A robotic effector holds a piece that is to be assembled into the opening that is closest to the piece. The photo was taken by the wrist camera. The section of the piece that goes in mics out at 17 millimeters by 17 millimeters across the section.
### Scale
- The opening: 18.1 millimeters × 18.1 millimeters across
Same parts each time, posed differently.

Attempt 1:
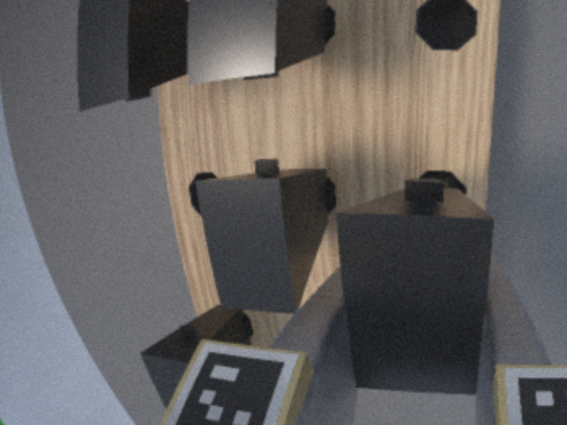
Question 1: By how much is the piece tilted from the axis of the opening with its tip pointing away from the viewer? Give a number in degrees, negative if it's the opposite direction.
0

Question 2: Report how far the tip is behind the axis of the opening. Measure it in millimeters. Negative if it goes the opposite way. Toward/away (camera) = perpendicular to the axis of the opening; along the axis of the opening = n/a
-0.4
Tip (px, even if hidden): (436, 202)
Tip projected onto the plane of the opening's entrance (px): (438, 196)

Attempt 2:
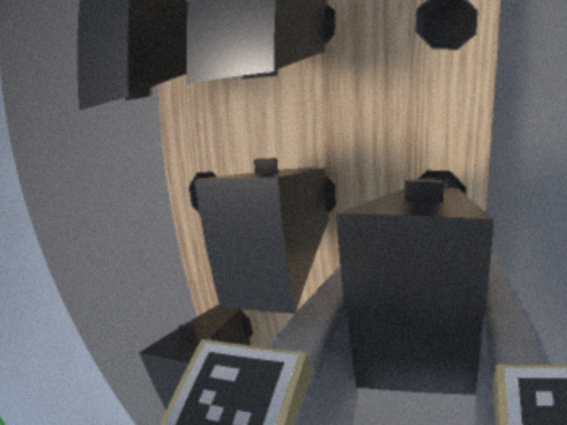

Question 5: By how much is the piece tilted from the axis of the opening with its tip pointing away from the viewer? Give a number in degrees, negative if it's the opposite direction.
0

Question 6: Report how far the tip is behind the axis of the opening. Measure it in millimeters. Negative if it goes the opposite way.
-0.3
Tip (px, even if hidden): (437, 202)
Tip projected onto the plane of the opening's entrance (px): (438, 197)

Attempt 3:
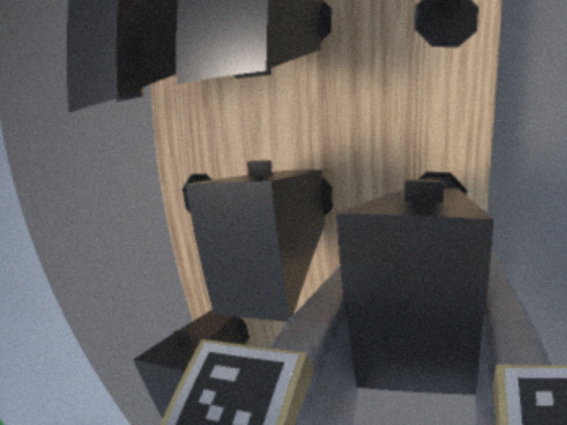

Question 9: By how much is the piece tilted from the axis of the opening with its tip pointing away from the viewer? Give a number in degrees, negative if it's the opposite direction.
0

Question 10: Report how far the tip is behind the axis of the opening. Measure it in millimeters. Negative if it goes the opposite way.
0.0
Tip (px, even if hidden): (437, 202)
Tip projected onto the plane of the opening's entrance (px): (437, 200)

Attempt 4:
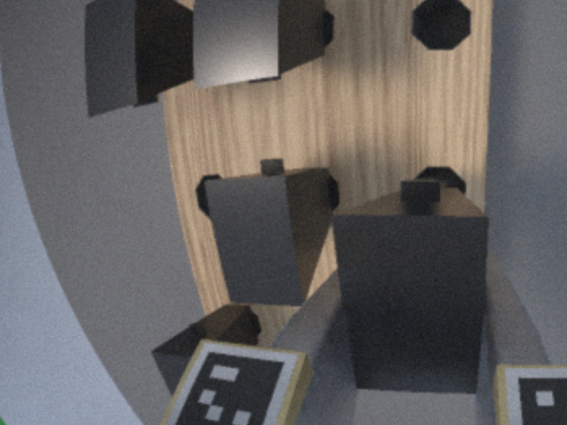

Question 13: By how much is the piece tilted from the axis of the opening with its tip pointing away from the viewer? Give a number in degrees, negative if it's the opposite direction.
0
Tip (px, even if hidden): (436, 202)
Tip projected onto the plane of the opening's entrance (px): (438, 193)
